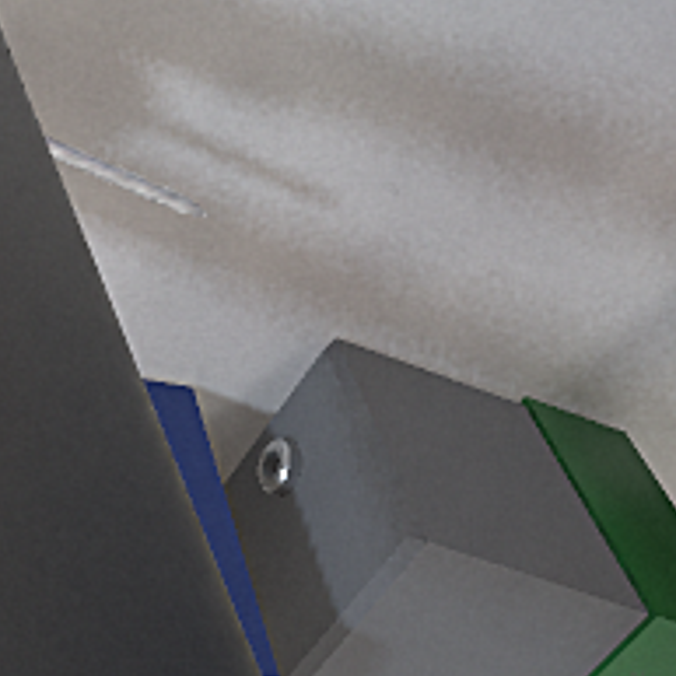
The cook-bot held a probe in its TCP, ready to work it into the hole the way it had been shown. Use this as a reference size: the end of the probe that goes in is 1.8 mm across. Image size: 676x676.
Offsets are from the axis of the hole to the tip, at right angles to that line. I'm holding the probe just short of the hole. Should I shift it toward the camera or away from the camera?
I should shift it away from the camera.

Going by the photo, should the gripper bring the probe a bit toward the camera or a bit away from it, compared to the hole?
A bit away from the camera, 17.7 mm.

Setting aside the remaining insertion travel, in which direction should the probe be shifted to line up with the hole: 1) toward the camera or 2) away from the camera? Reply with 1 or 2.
2

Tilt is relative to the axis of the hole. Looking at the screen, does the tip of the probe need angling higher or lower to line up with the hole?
Higher

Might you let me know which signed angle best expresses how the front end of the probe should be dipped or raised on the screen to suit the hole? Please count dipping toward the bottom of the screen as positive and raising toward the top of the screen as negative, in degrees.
-2.7°

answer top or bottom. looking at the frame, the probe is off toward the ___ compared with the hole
top

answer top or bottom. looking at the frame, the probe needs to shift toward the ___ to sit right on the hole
bottom
